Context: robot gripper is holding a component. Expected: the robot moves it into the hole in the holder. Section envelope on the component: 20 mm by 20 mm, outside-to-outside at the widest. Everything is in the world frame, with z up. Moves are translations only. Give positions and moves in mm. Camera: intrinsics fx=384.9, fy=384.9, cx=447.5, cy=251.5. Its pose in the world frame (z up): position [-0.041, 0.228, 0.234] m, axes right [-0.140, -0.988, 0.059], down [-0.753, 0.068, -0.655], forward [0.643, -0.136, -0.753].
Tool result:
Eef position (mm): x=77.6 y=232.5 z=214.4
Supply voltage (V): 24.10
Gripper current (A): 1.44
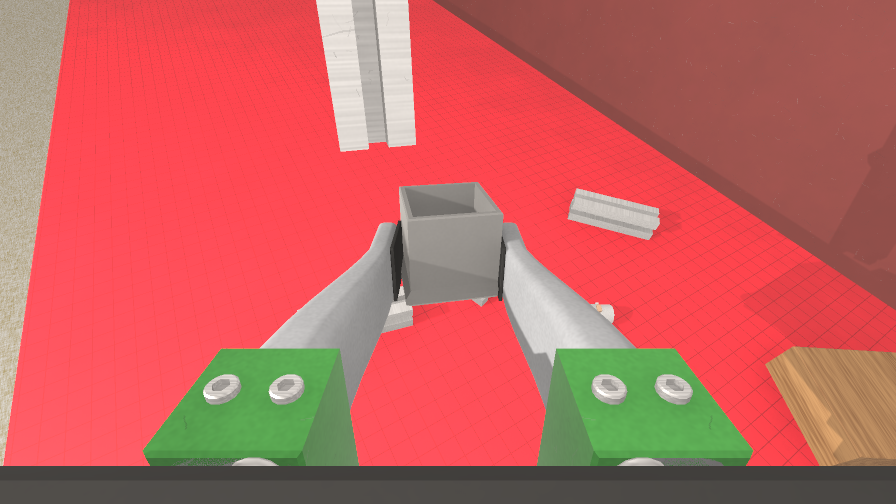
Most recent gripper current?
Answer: 1.44 A

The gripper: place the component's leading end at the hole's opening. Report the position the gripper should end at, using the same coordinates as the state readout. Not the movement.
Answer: x=59.0 y=213.8 z=206.8
